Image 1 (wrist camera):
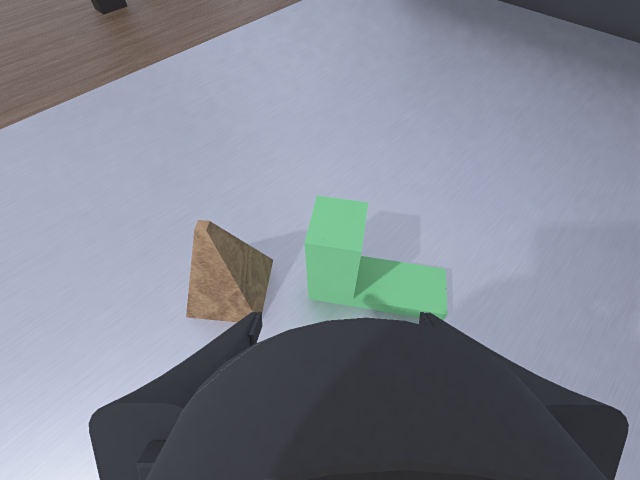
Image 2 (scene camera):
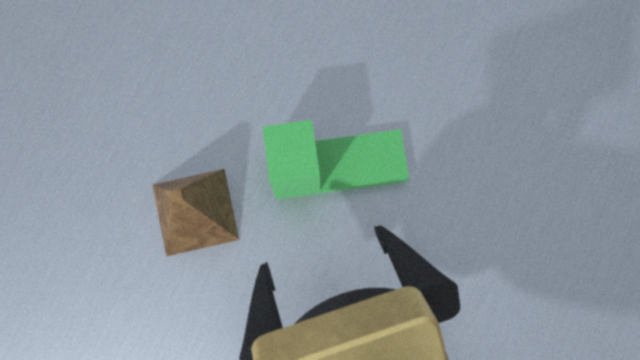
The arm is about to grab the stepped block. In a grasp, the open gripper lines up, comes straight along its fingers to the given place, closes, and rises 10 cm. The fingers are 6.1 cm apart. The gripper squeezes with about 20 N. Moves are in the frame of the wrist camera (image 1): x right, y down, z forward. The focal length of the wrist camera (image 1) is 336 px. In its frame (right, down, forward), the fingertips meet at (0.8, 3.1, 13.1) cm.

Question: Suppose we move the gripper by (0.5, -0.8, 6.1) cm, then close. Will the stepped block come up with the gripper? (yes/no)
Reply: no
